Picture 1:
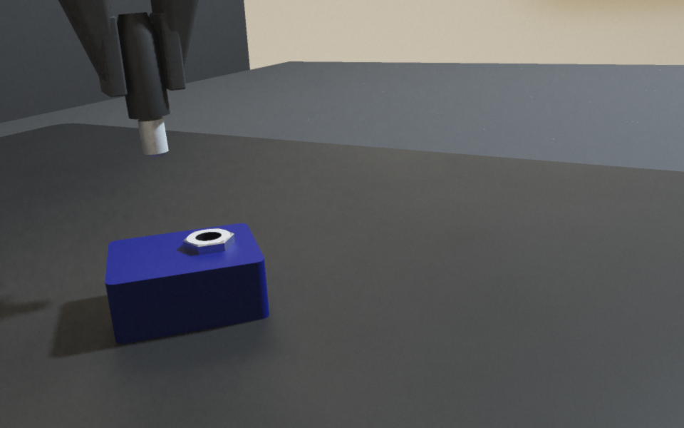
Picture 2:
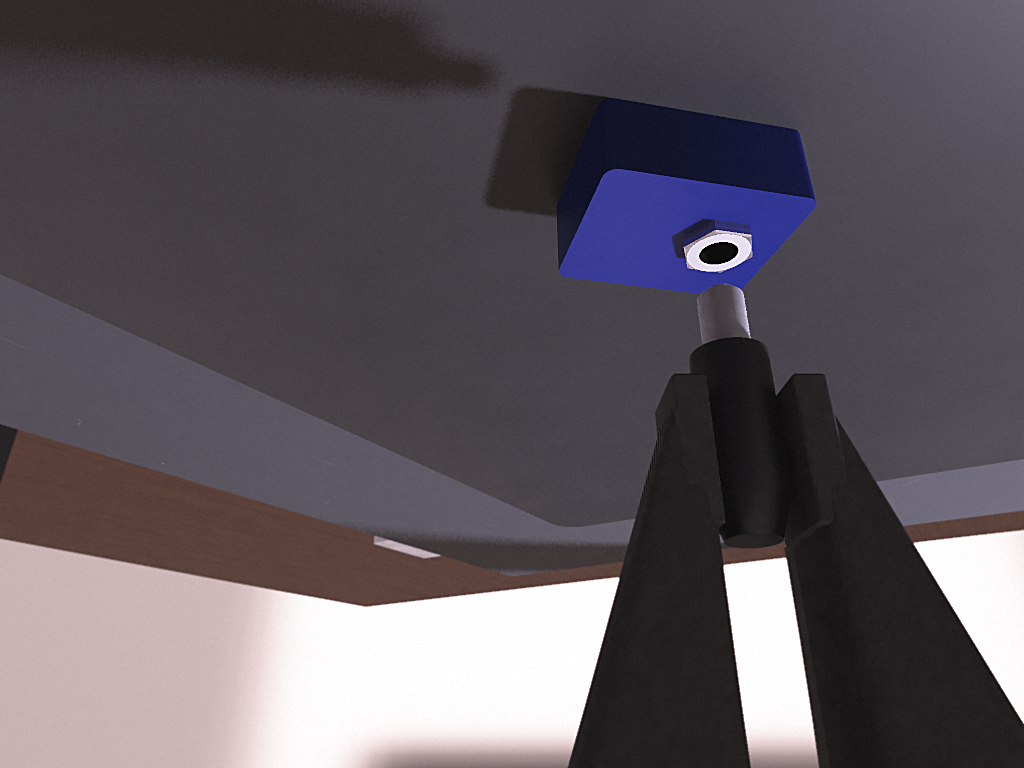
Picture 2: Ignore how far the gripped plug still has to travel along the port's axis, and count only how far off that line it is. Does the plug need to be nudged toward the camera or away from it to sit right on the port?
Away from it
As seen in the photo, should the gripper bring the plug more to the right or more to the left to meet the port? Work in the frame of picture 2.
It should bring it more to the right.
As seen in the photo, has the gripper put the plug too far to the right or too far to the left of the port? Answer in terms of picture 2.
It has put it too far to the left.
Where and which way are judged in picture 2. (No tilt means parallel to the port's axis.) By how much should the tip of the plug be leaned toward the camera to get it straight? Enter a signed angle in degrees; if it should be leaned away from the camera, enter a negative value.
2°
